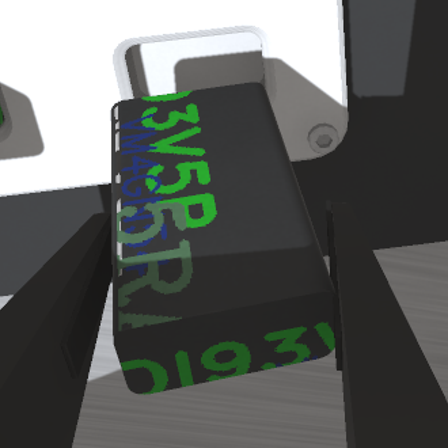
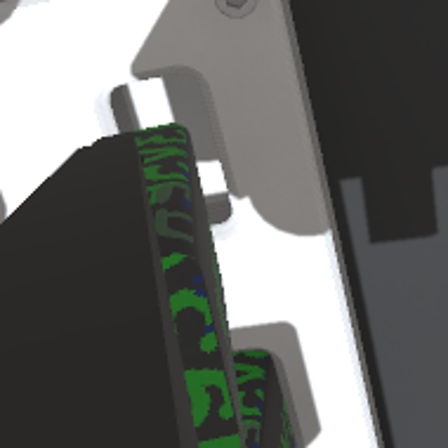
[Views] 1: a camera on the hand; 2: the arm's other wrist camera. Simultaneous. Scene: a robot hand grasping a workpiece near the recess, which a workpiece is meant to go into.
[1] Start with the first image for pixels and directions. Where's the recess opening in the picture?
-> (196, 76)
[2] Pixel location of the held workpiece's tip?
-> (193, 123)
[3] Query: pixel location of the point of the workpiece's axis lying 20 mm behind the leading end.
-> (207, 206)
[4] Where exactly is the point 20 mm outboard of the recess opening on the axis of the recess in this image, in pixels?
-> (191, 122)
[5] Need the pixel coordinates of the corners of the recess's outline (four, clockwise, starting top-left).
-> (120, 49), (259, 33), (267, 102), (135, 117)
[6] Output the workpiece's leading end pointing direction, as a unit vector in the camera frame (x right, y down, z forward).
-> [-0.21, -0.61, 0.77]
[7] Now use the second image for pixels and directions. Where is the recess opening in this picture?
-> (170, 162)
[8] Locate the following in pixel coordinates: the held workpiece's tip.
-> (157, 219)
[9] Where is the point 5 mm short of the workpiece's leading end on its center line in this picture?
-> (157, 233)
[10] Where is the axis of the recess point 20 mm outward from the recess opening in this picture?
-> (145, 229)
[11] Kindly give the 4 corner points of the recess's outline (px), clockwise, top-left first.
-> (101, 93), (192, 75), (234, 227), (149, 241)
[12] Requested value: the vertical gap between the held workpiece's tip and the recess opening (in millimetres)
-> 17.7
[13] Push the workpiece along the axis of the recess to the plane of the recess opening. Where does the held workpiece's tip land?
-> (178, 161)
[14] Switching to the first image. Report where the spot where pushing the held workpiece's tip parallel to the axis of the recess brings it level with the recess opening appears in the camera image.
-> (197, 83)
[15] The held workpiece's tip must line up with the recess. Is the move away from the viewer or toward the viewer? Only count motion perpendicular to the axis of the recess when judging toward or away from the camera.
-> Toward
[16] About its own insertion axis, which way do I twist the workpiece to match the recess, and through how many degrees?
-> Counterclockwise, through 2 degrees.
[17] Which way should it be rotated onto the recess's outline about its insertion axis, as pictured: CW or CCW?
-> CCW
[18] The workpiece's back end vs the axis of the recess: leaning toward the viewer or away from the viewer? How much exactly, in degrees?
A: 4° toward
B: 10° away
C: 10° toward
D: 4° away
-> B
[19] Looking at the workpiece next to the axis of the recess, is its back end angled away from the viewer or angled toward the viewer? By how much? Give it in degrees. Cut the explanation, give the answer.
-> 10° away
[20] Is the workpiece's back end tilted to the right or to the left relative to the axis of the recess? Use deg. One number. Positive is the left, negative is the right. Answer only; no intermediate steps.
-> -9
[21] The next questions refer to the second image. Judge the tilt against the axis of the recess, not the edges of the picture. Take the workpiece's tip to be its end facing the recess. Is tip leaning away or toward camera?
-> away
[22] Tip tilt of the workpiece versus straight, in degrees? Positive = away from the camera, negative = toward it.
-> +12°
